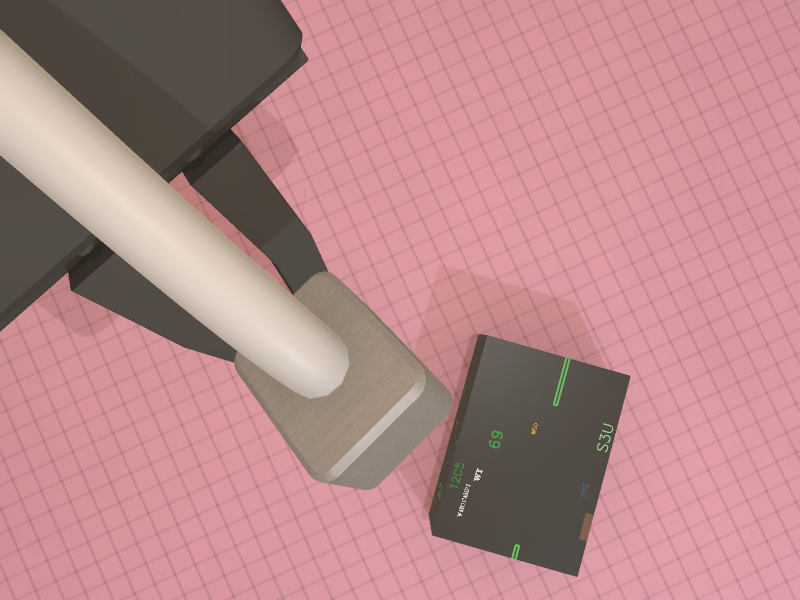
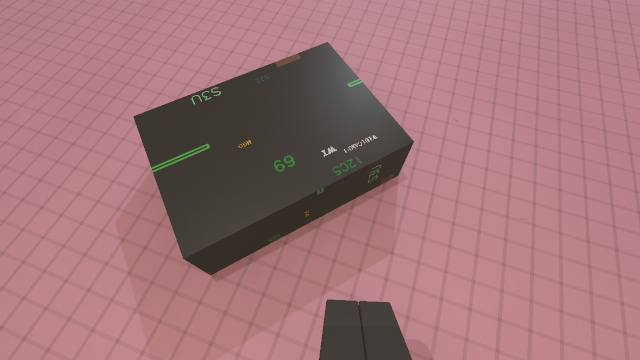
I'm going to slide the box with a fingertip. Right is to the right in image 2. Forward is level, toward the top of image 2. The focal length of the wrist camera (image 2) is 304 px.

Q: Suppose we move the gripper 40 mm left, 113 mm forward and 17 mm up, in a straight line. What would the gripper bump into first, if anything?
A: The box

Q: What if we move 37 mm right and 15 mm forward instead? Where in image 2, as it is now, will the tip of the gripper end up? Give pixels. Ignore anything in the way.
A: (472, 281)

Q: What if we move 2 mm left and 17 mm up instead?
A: (354, 332)
